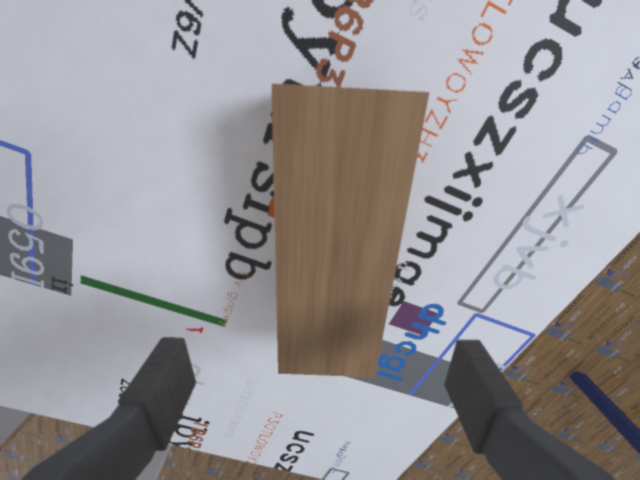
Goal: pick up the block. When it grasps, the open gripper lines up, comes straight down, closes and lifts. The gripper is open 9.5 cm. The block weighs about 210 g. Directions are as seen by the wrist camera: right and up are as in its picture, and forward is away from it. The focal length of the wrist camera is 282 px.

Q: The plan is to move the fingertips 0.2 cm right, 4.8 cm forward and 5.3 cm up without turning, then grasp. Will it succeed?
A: Yes
